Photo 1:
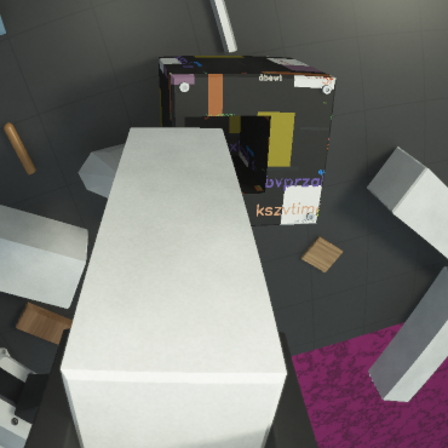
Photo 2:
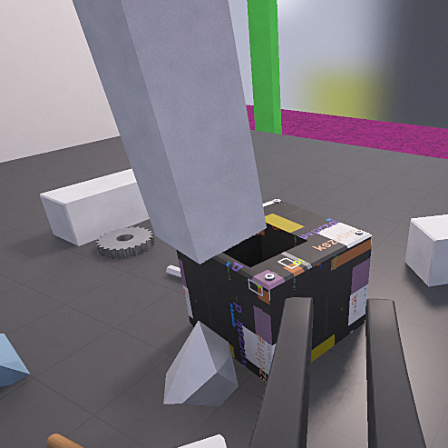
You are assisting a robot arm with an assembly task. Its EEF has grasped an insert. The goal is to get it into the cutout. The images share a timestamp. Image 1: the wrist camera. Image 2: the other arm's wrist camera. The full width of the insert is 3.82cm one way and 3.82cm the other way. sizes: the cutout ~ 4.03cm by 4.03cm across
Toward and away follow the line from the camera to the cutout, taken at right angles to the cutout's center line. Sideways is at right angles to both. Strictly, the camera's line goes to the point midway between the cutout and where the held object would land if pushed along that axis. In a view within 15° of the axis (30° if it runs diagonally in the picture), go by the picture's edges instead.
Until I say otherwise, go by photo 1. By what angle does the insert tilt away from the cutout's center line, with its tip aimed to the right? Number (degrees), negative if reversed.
+7
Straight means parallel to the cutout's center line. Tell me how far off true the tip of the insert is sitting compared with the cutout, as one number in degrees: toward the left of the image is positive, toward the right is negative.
-7°
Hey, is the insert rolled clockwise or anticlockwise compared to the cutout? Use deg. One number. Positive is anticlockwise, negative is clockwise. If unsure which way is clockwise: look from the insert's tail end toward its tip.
-1
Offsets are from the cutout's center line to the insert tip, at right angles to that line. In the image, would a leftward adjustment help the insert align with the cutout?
No
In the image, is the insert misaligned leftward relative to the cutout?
Yes
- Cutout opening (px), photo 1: (227, 156)
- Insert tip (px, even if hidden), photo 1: (176, 168)
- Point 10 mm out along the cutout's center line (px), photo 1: (232, 164)
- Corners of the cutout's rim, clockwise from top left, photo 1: (184, 117), (271, 115), (265, 193), (185, 196)
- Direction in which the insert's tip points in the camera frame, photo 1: [0.04, -0.63, 0.77]
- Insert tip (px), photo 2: (211, 234)
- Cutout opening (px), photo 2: (255, 241)
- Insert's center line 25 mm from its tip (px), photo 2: (199, 186)
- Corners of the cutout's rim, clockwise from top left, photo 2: (202, 241), (259, 219), (308, 240), (250, 267)
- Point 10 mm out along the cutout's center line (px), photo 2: (254, 224)
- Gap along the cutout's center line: 12.9 mm
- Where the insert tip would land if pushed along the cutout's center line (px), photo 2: (214, 257)
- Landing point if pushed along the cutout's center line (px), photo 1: (172, 157)
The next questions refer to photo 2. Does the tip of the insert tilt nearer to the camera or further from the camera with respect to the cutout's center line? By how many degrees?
4° further
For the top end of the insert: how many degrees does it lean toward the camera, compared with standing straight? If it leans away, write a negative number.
+4°
